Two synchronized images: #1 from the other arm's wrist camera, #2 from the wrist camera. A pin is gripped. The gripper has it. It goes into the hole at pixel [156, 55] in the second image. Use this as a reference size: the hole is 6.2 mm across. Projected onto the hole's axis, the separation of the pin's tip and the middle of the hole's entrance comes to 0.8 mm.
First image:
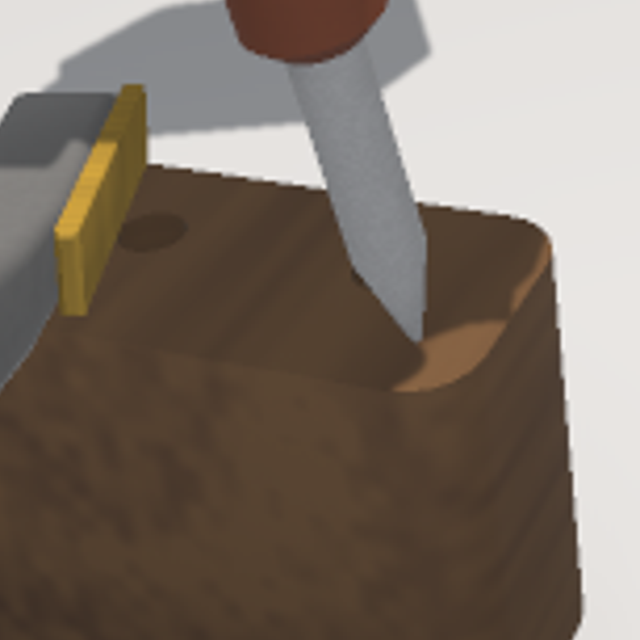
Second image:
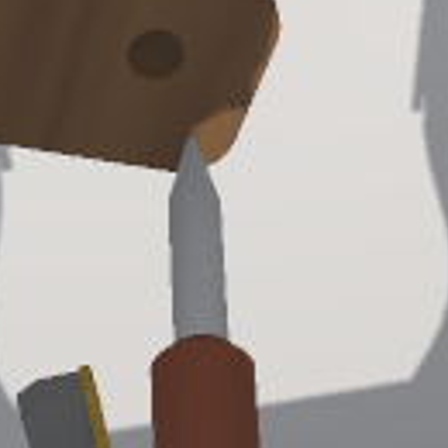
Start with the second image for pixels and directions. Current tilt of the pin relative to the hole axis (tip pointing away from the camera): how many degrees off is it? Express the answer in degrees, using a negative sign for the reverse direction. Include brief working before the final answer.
If it were straight, the pin would be seen about 43° from end-on
It's seen about 49° from end-on
Its back end leans 49 - 43 = 6° farther from the camera, so its tip points closer to the camera
So: -6
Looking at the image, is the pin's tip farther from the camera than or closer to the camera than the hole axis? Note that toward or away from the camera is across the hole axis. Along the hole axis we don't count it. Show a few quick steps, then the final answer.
The second image: tip at (191, 139), hole at (156, 55)
The first image: tip at (416, 338), hole at (388, 269)
Let g be the gap along the axis, d the offset away from the second image's camera, and s the offset to the right in the second image
s ≈ 1.6 mm
In the second image it looks 9.1 mm out along the axis: 0.64 g + 0.76 d - 0.01 s = 9.1
In the first image it looks -5.4 mm out along the axis: 0.84 g - 0.54 d - 0.01 s = -5.4
Solving: g = 0.8 mm, d = 11.3 mm
So: farther
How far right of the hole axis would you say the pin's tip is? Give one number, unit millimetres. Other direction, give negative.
1.6
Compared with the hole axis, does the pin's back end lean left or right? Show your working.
Tip at (191, 139)
30 mm back along its center line: (202, 370)
If it were straight, that would be at (241, 349)
The difference has a component of 43.0 px left
At about 9.6 px/mm, that's 43.0 / 9.6 = 4.5 mm
Its back end leans asin(4.5 / 30) = 9° that way, so its tip points right
So: left
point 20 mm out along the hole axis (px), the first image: (361, 49)
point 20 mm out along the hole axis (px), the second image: (189, 195)
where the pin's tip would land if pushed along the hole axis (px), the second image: (189, 134)
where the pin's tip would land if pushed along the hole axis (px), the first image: (417, 347)
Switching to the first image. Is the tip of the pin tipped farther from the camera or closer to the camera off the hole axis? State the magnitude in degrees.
farther, 5°
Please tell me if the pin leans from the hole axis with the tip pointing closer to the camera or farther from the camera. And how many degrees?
farther, 5°
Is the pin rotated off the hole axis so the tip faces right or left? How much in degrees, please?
right, 9°
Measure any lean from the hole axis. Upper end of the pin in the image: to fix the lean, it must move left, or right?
right
